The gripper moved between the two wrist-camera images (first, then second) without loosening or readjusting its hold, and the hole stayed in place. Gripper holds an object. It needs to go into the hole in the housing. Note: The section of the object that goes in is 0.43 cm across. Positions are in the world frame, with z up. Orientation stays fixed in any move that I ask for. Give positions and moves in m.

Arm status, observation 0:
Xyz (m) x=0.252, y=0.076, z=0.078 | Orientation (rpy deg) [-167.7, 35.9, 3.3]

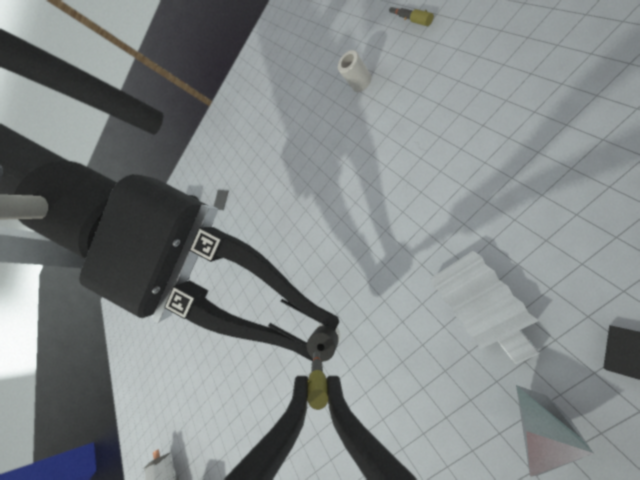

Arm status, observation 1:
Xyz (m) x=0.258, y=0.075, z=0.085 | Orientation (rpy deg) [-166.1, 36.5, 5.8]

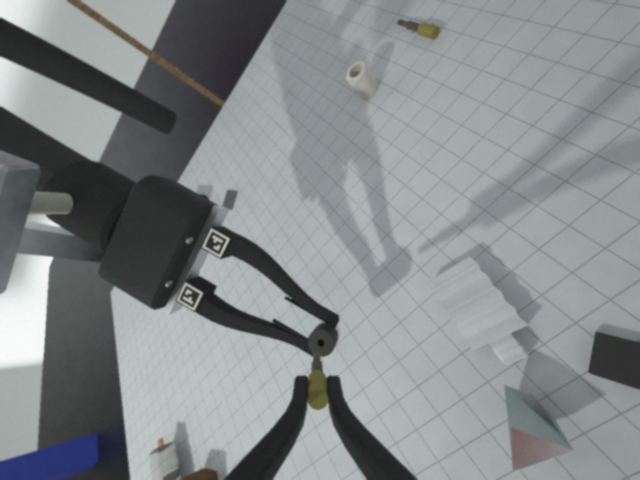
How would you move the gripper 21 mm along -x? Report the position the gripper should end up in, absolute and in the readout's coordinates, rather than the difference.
x=0.237, y=0.075, z=0.085
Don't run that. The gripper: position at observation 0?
x=0.252, y=0.076, z=0.078
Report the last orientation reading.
[-166.1, 36.5, 5.8]
